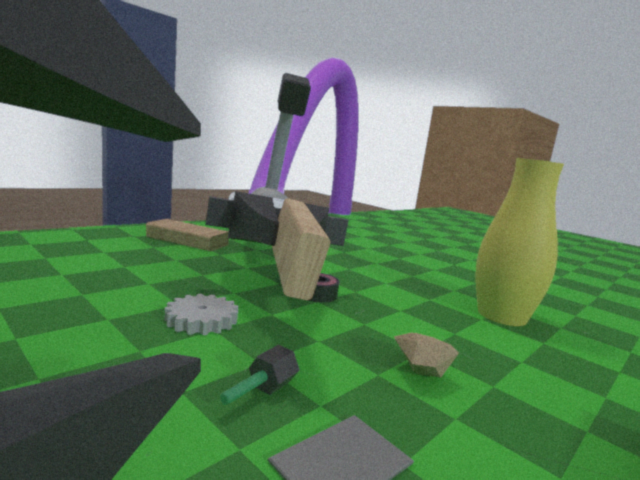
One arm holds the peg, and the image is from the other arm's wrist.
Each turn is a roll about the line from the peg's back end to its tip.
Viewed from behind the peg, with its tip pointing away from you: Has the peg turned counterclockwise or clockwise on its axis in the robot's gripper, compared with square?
counterclockwise

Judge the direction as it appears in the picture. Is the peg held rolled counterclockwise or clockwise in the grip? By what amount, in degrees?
clockwise, 5.6°

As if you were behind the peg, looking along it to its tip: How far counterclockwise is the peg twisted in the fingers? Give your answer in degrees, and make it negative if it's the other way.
5.6

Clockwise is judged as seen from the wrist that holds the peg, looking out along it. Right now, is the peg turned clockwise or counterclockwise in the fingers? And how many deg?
counterclockwise, 5.6°

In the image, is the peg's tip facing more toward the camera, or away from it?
toward
